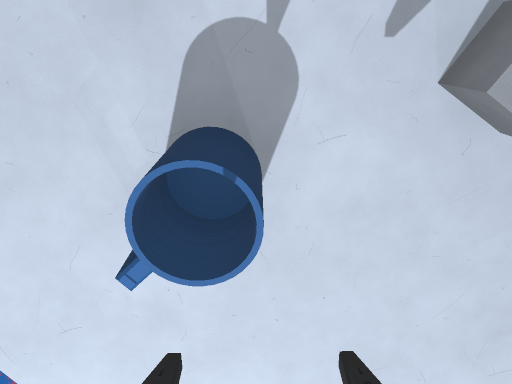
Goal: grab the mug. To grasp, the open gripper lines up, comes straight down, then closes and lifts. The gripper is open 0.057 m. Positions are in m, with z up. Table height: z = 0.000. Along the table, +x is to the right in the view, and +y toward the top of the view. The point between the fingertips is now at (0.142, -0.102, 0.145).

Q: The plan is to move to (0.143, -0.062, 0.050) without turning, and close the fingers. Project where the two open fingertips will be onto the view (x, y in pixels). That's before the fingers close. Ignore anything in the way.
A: (208, 176) and (311, 175)

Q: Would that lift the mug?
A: Yes

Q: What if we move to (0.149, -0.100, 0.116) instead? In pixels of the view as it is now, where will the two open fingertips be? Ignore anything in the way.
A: (210, 306) and (342, 305)

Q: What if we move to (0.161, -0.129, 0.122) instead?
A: (238, 370) and (367, 368)

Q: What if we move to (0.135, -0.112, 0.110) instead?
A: (182, 319) and (307, 318)

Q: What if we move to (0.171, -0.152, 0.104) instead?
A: (259, 378) and (372, 377)
